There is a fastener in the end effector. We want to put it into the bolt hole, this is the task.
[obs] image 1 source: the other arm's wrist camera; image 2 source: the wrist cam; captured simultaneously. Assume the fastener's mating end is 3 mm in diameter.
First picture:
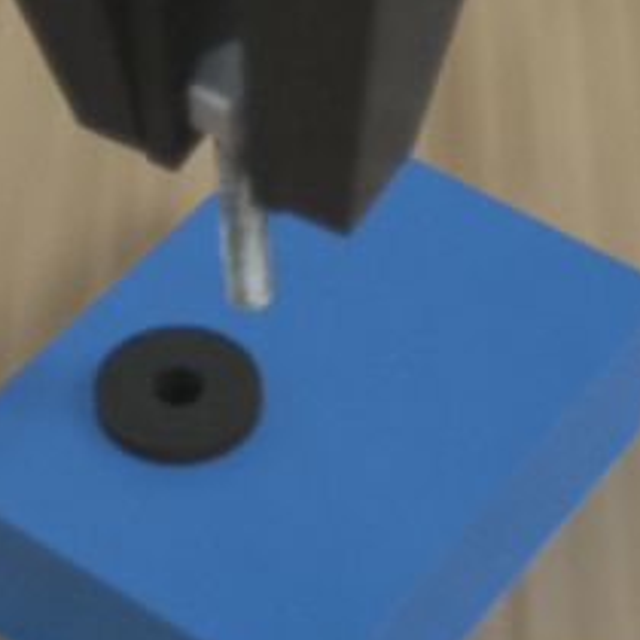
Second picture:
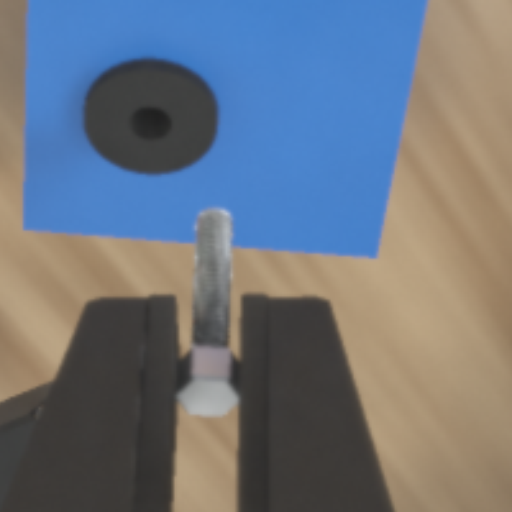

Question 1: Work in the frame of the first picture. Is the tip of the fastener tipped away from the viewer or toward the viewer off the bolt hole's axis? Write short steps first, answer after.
Tip at (248, 292)
10 mm back along its center line: (241, 178)
If it were straight, that would be at (246, 171)
The difference has a component of 7.3 px toward the viewer
At about 11.75 px/mm, that's 7.3 / 11.75 = 0.6 mm
Its tail end leans asin(0.6 / 10) = 3° that way, so its tip points away from the viewer
=> Away
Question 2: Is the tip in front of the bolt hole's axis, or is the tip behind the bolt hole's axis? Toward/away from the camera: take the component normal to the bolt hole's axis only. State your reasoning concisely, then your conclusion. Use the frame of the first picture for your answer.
The first picture: tip at (248, 292), bolt hole at (177, 386)
The second picture: tip at (214, 219), bolt hole at (150, 123)
Let g be the gap along the axis, d the offset away from the first picture's camera, and s the offset to the right in the first picture
s ≈ 4.9 mm
In the first picture it looks 5.6 mm out along the axis: 0.67 g + 0.74 d - 0.02 s = 5.6
In the second picture it looks 7.3 mm out along the axis: 0.63 g - 0.6 d - 0.5 s = 7.3
Solving: g = 12.2 mm, d = -3.4 mm
=> In front
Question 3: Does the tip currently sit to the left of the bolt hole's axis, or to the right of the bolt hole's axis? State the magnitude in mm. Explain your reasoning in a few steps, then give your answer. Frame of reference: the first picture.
Tip at (248, 292), bolt hole at (177, 386)
Gap along the axis ≈ 12.2 mm
Pushed straight in, it lands at (249, 421)
Its miss has a component of 70.7 px to the right
Scale that way ≈ 14.57 px/mm
Offset = 70.7 / 14.57 = 4.9 mm
=> 4.9 mm right
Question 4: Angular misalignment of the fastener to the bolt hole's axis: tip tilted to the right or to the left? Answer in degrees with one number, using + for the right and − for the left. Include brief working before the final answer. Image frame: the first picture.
Tip at (248, 292)
10 mm back along its center line: (241, 178)
If it were straight, that would be at (246, 171)
The difference has a component of 5.9 px to the left
At about 16.96 px/mm, that's 5.9 / 16.96 = 0.3 mm
Its tail end leans asin(0.3 / 10) = 2° that way, so its tip points to the right
=> +2
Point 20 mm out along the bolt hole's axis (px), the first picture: (165, 162)
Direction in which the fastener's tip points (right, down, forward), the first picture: [0.02, 0.49, 0.87]
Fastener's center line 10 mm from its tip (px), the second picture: (211, 313)
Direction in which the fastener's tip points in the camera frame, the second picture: [-0.02, -0.68, 0.73]
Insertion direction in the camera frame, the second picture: [-0.01, -0.63, 0.78]
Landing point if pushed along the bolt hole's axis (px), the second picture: (218, 125)
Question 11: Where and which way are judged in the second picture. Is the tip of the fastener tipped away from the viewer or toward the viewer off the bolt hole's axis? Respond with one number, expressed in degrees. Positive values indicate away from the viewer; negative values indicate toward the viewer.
-4
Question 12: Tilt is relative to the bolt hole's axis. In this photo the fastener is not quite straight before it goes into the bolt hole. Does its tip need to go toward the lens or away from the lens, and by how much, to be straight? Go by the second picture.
Away from the lens, 4°
